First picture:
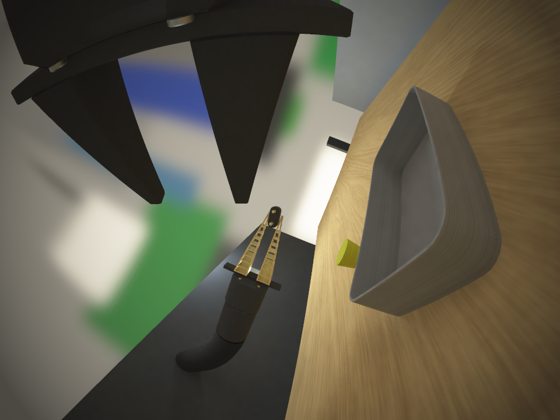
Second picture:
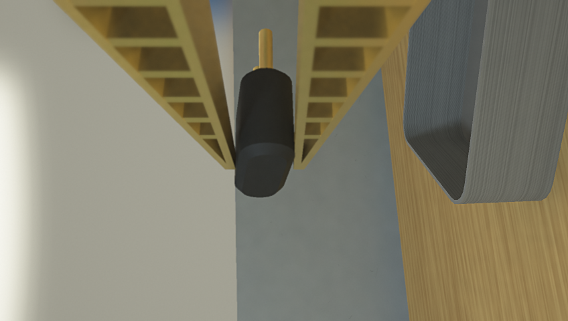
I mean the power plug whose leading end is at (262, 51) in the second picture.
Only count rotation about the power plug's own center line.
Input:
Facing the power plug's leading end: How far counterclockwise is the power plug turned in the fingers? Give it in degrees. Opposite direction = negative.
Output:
9

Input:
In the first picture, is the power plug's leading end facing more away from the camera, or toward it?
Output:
Toward
